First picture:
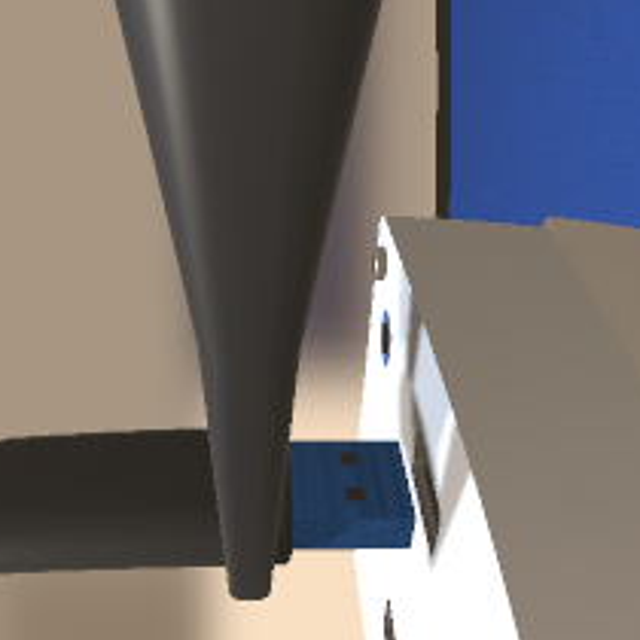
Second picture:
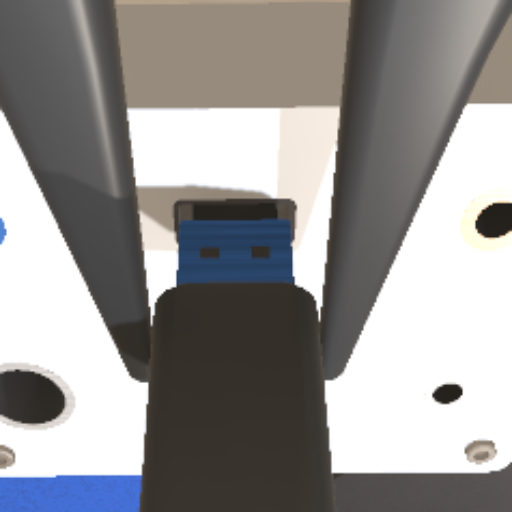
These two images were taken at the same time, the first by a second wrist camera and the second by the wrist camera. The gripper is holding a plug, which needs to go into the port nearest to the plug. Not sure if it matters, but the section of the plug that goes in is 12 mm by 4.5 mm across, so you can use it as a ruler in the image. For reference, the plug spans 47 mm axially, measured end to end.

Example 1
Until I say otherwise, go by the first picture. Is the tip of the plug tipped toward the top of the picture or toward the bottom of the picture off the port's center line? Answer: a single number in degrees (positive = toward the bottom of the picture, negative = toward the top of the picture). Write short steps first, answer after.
Tip at (404, 492)
30 mm back along its center line: (110, 498)
If it were straight, that would be at (110, 498)
The difference has a component of 0.0 px toward the bottom of the picture
At about 9.79 px/mm, that's 0.0 / 9.79 = 0.0 mm
Its tail end leans asin(0.0 / 30) = 0° that way
=> 0
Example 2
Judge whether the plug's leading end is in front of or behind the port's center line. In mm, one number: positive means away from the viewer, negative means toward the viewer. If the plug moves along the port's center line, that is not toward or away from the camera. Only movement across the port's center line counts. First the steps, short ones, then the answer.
The first picture: tip at (404, 492), port at (425, 492)
The second picture: tip at (234, 236), port at (234, 223)
Let g be the gap along the axis, d the offset away from the first picture's camera, and s the offset downward in the first picture
s ≈ 0.1 mm
In the first picture it looks 2.1 mm out along the axis: 0.98 g + 0.22 d = 2.1
In the second picture it looks 0.0 mm across the axis (right is positive): -0.73 d + 0.68 s = 0.0
Solving: g = 2.1 mm, d = 0.1 mm
=> 0.1
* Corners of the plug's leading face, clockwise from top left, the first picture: (399, 438), (417, 518), (410, 550), (394, 470)
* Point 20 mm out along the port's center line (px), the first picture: (229, 493)
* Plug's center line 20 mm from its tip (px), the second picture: (236, 367)
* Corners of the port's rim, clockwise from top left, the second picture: (177, 204), (291, 202), (289, 241), (180, 242)
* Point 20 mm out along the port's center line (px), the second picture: (236, 350)
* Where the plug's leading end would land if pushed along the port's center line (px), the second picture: (234, 224)
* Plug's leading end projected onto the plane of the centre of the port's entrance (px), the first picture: (425, 492)
